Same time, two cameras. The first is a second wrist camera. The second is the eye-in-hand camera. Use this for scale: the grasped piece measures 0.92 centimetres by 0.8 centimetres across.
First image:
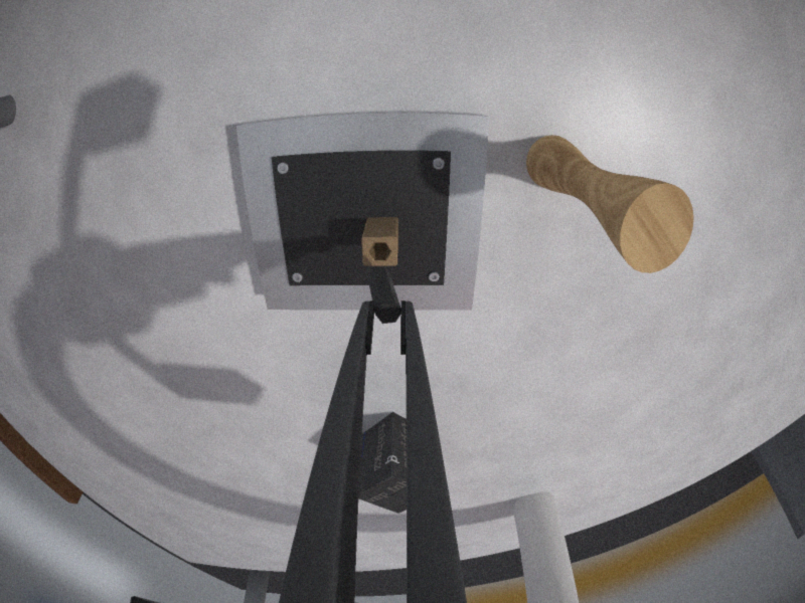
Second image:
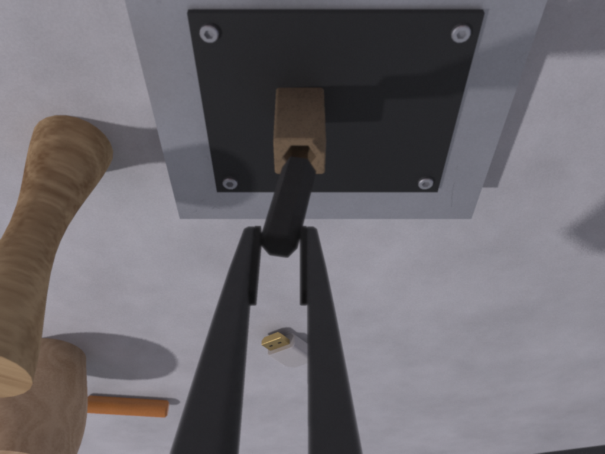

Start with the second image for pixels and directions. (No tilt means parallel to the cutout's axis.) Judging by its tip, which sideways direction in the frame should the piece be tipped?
Left
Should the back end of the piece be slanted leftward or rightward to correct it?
It should be slanted rightward.
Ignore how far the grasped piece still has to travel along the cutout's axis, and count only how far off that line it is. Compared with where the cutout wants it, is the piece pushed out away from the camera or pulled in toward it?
Pulled in
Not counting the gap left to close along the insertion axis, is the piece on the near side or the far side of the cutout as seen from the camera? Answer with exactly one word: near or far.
near
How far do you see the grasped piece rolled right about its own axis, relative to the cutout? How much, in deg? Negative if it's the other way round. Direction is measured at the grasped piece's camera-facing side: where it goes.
0
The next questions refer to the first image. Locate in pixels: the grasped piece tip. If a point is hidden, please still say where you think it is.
[378, 275]
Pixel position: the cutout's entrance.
[379, 251]
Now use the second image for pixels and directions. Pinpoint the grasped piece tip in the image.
[299, 168]
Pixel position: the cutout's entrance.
[299, 157]
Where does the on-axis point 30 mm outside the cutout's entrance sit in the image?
[299, 237]
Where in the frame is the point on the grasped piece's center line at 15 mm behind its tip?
[288, 208]
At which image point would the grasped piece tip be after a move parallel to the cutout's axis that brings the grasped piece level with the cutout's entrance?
[299, 142]
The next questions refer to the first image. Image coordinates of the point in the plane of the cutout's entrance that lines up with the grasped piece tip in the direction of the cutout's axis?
[380, 263]
